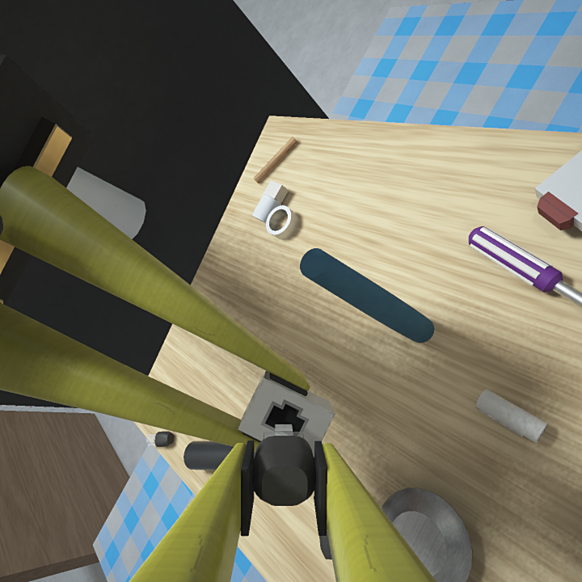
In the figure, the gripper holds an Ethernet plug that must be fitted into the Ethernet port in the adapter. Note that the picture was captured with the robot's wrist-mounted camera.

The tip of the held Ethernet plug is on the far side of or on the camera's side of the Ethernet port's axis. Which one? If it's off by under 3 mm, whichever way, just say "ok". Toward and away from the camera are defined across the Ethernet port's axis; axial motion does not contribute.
ok

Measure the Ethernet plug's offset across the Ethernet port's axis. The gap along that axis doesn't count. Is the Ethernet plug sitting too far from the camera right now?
Yes

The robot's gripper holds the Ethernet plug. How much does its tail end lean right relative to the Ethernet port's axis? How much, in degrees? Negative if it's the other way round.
0

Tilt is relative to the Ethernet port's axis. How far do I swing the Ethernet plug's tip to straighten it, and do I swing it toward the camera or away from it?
4°, toward the camera

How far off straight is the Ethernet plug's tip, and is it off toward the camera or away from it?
4°, away from the camera

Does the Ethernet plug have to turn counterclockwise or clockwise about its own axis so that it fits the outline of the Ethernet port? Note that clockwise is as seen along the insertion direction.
clockwise

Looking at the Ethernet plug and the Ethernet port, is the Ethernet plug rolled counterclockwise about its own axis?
yes

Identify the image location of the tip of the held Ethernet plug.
(283, 442)

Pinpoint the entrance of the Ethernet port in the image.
(284, 422)

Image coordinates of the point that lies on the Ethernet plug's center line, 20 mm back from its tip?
(284, 466)

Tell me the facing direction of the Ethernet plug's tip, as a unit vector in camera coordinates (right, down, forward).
[-0.03, 0.08, 1.00]

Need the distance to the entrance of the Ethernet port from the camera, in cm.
13.8 cm

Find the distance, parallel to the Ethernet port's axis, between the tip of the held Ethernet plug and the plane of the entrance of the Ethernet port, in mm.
14 mm

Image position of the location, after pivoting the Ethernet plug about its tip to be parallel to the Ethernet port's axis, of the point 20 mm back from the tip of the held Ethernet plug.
(283, 471)

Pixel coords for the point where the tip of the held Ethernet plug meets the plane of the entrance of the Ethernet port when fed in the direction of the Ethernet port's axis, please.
(283, 427)
